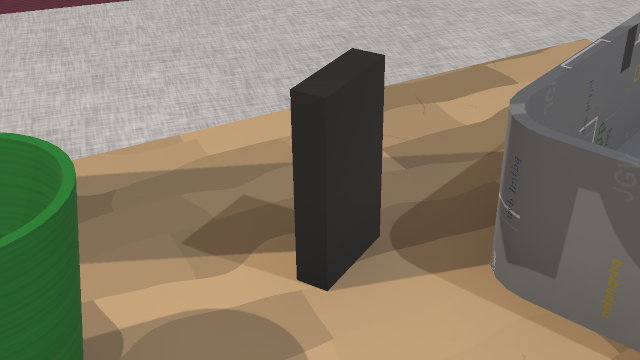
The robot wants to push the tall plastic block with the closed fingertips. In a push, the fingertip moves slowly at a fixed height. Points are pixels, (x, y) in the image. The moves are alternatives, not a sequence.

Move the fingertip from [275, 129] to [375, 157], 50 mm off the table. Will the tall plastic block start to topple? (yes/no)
yes

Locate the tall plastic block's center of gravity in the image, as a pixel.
[339, 170]

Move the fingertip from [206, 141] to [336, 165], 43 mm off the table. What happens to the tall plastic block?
It starts to tip over.
